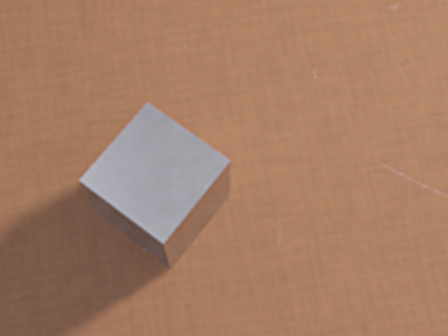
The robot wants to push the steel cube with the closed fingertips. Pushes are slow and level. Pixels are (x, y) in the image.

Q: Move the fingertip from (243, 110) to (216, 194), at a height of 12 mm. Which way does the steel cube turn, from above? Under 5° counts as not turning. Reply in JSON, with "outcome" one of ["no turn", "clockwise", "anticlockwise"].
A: {"outcome": "clockwise"}
